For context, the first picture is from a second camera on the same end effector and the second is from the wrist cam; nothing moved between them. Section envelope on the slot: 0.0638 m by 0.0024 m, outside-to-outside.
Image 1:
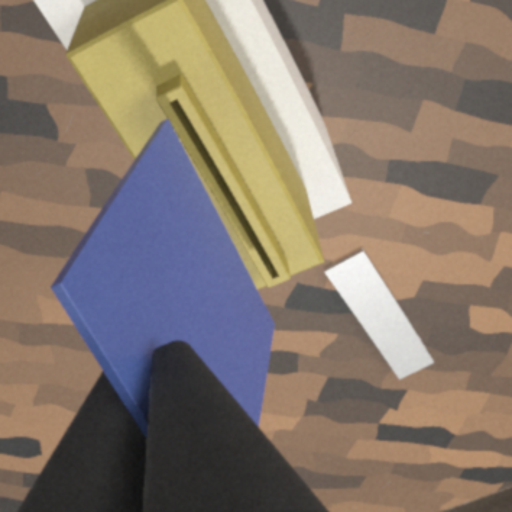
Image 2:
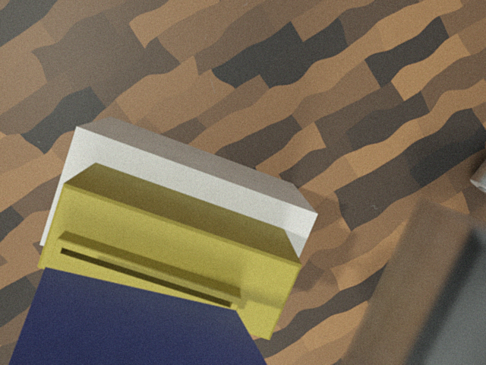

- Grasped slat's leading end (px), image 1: (221, 227)
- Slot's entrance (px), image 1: (228, 194)
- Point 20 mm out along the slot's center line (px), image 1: (232, 234)
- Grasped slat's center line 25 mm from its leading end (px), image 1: (206, 271)
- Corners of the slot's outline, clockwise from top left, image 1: (169, 103), (177, 99), (279, 275), (271, 278)
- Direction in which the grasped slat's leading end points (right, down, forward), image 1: [0.20, -0.54, 0.82]
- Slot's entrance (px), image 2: (148, 278)
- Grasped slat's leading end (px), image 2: (146, 292)
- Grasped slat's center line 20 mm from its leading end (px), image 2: (151, 322)
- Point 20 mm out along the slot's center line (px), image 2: (139, 305)
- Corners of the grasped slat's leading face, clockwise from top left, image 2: (47, 266), (234, 309), (232, 314), (45, 273)
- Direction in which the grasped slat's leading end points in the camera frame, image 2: [-0.28, -0.19, 0.94]
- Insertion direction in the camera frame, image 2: [-0.07, -0.22, 0.97]
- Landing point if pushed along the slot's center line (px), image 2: (152, 272)
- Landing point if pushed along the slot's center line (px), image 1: (219, 196)
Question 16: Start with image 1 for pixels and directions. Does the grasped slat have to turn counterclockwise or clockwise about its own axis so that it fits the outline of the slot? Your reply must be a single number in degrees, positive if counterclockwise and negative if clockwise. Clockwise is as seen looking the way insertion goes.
0
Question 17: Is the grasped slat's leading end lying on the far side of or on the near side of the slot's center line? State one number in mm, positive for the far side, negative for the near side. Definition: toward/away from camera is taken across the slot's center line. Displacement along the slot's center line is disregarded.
0
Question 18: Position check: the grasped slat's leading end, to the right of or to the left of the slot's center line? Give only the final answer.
Left
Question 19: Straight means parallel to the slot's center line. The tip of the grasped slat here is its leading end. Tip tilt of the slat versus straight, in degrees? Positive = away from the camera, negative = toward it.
+8°
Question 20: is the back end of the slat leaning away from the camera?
no
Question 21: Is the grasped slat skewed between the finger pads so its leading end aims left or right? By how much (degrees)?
5° right
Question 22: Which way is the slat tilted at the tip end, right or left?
Right
